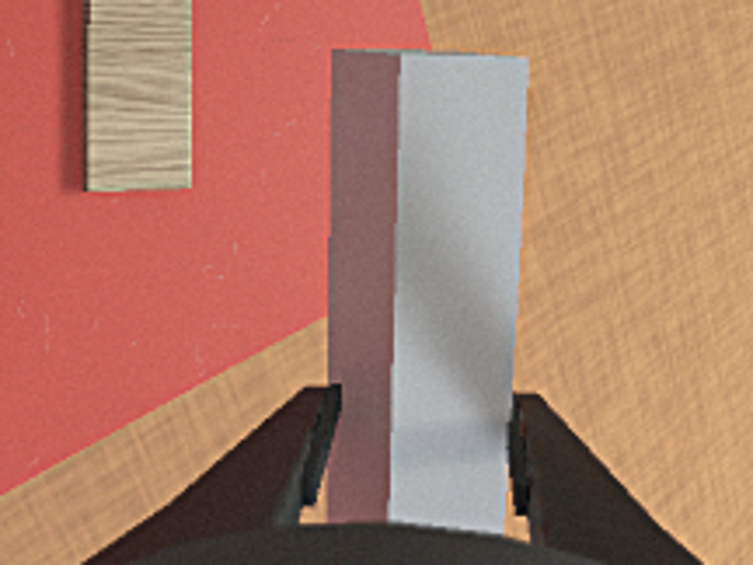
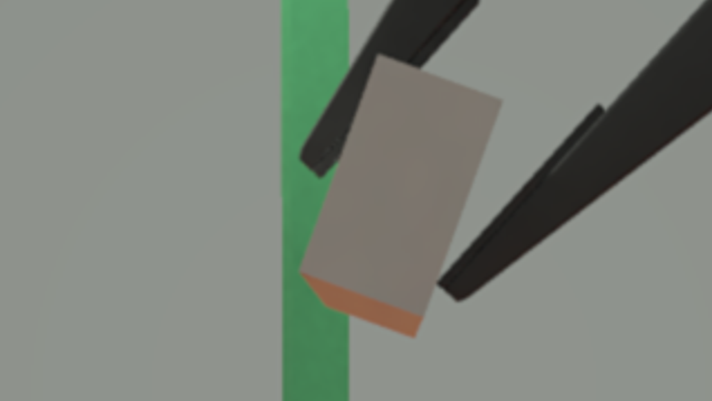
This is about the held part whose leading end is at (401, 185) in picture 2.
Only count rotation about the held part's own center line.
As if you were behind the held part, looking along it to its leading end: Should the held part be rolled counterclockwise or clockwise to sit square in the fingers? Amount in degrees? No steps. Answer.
counterclockwise, 22°
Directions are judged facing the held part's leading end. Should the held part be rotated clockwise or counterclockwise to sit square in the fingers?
clockwise
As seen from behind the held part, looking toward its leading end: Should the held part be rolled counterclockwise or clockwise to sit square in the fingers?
counterclockwise
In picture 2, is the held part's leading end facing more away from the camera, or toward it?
toward
